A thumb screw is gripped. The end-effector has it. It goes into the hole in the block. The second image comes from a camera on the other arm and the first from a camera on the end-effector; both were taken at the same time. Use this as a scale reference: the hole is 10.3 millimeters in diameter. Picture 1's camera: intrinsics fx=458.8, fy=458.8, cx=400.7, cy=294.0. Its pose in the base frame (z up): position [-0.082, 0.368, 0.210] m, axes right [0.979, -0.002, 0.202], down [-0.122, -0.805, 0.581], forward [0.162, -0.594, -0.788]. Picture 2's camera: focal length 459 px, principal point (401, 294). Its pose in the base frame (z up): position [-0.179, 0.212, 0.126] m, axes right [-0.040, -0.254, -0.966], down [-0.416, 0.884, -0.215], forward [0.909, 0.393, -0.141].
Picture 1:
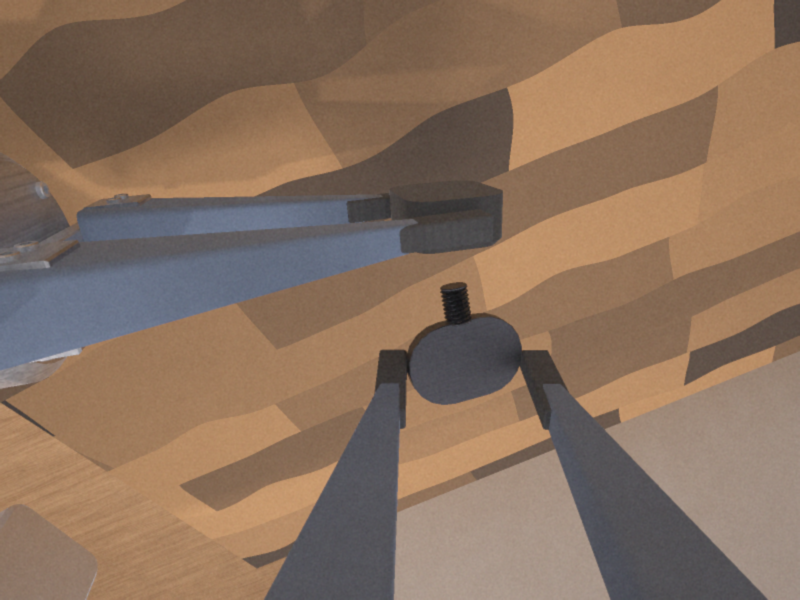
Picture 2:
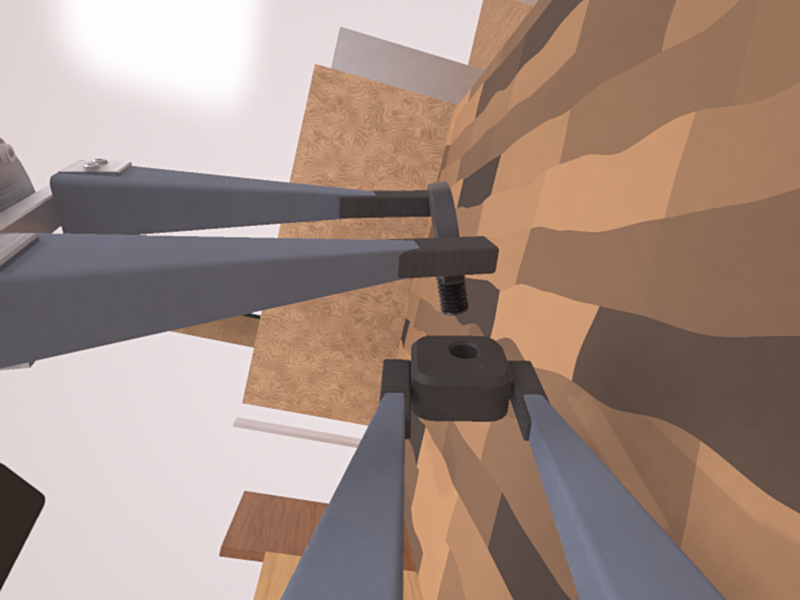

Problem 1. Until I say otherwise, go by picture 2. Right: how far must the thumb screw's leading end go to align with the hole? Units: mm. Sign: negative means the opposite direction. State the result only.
4.1
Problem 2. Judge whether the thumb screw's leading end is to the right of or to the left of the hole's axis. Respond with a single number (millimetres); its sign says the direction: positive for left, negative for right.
4.1
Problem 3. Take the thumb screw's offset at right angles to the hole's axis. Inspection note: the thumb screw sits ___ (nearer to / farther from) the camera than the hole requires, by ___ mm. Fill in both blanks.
Nearer to, 1.9 mm
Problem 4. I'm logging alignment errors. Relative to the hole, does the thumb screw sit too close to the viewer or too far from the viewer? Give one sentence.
It sits too close to the viewer.
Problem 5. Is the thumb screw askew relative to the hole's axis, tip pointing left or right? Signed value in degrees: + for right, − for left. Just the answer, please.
10
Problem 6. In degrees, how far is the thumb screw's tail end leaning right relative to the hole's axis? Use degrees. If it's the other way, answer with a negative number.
-10
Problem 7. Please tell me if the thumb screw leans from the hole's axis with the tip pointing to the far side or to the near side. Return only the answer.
Near side
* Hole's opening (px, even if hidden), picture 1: (451, 236)
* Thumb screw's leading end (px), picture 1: (453, 285)
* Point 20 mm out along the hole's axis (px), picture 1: (452, 289)
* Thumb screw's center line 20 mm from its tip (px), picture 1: (461, 338)
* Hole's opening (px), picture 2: (464, 349)
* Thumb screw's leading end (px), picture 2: (455, 310)
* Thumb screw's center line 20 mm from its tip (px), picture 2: (447, 254)
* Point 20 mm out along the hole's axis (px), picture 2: (467, 300)
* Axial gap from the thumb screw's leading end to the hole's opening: 16.7 mm
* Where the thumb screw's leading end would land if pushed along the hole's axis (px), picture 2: (452, 351)
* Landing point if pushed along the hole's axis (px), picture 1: (452, 239)
